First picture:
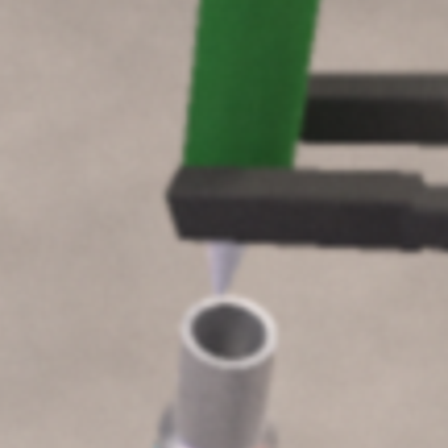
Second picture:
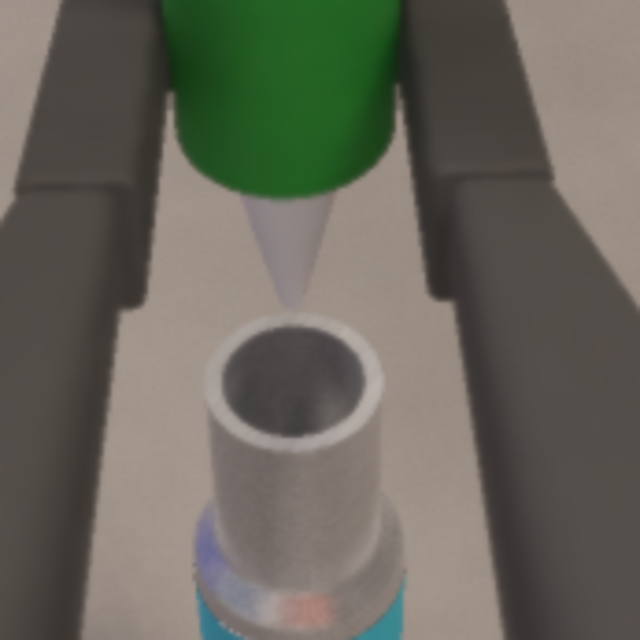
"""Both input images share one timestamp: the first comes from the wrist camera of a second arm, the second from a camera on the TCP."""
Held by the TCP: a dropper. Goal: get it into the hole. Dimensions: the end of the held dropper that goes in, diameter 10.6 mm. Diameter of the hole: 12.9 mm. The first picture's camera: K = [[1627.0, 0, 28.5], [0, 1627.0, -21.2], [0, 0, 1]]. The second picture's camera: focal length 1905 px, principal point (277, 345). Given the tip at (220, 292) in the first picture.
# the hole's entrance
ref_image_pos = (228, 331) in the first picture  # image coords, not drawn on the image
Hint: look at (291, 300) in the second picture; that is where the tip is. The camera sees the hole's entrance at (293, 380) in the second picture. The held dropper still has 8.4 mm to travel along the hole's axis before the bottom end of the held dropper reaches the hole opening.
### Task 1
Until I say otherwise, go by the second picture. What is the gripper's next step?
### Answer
Move the dropper 2 mm nearer to the camera. Then guide it straight in.
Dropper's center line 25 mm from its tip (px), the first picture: (235, 180)
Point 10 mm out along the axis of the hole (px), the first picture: (233, 289)
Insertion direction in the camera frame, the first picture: [0.00, 0.82, 0.57]
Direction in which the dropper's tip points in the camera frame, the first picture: [-0.03, 0.81, 0.58]
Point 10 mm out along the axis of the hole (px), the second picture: (291, 307)
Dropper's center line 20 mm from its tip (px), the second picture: (286, 137)
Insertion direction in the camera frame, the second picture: [0.03, 0.64, 0.77]
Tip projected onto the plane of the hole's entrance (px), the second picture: (293, 361)
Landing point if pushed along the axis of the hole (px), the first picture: (216, 327)
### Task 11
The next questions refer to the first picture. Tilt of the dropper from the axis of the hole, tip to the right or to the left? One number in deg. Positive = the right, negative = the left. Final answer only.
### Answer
-1
